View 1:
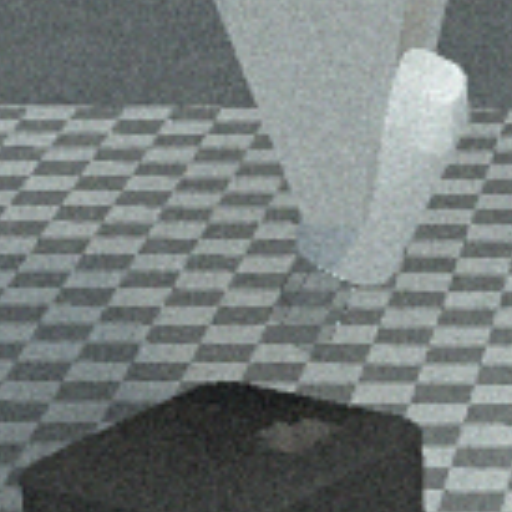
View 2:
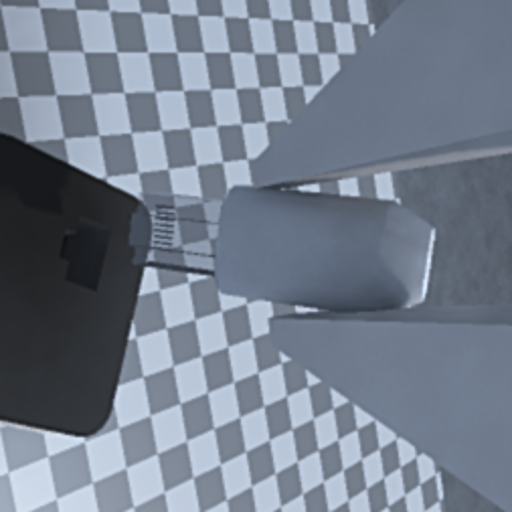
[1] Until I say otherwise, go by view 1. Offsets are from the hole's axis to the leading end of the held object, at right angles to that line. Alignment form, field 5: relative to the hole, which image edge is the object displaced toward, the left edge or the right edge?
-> Right edge
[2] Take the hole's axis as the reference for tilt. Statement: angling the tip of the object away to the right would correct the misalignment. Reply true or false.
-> true
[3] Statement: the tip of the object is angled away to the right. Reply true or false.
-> false
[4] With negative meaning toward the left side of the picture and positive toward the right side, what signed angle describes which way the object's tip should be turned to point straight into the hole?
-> +22°
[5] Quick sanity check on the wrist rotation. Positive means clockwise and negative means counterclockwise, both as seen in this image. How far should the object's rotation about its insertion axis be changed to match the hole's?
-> 23°
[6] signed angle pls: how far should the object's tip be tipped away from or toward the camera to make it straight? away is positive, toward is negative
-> -21°
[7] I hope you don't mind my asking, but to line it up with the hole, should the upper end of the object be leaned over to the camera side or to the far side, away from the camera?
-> Far side
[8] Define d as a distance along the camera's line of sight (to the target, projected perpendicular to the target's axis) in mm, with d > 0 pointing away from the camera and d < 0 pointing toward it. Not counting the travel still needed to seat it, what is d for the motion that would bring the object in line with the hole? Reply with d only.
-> -2.7
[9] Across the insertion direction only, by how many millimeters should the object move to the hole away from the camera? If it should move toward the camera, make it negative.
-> -2.7 mm
